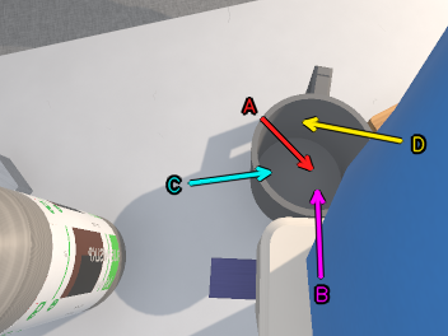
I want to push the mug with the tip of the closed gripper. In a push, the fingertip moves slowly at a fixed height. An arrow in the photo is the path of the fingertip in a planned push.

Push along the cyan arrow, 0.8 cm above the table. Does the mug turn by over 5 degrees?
No
